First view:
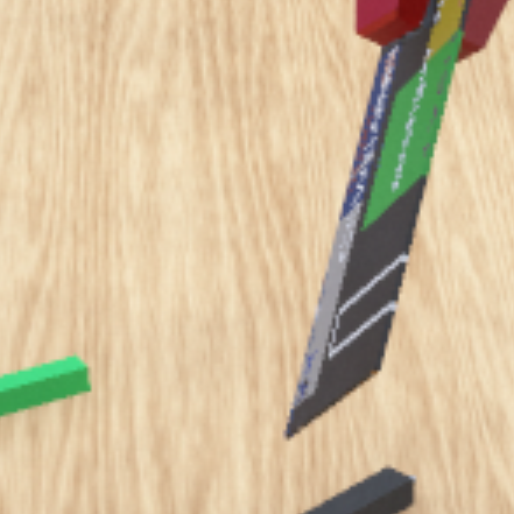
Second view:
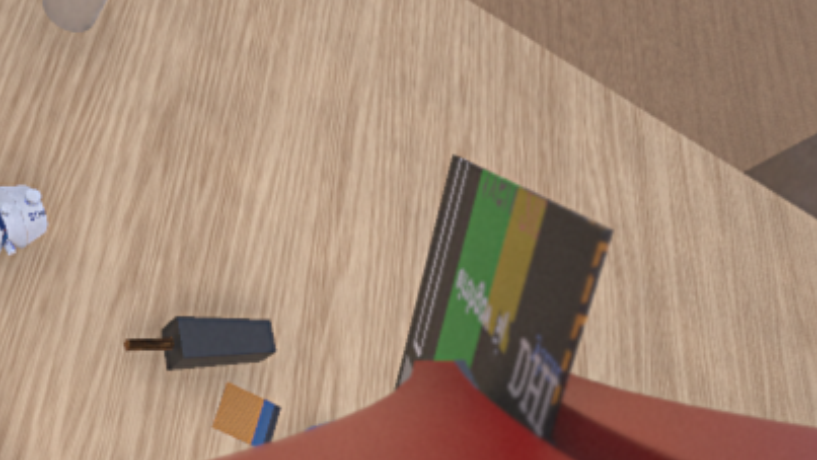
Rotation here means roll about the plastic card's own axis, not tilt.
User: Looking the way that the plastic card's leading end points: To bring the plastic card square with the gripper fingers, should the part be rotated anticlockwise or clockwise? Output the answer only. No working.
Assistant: anticlockwise

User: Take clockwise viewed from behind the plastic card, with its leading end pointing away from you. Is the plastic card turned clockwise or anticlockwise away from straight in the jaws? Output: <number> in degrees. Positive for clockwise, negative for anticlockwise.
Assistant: 12

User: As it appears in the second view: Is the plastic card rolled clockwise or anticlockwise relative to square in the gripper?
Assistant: clockwise

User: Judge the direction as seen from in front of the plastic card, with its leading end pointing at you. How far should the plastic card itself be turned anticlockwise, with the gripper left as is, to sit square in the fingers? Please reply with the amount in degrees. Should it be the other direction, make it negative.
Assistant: -12
